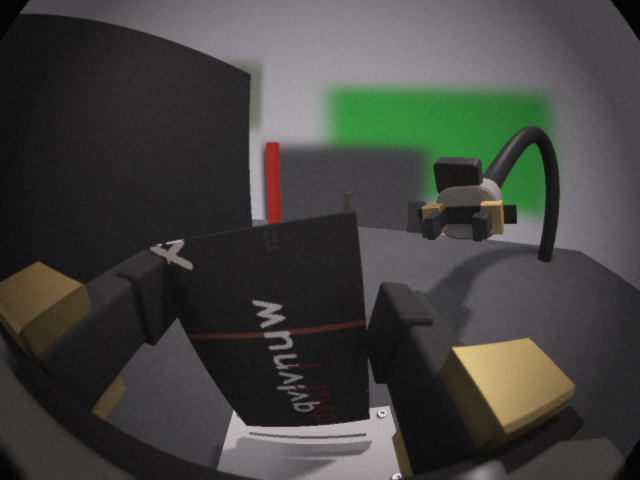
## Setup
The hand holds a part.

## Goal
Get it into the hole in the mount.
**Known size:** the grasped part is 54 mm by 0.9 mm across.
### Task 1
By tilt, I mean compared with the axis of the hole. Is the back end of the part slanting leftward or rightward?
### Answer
It slants leftward.
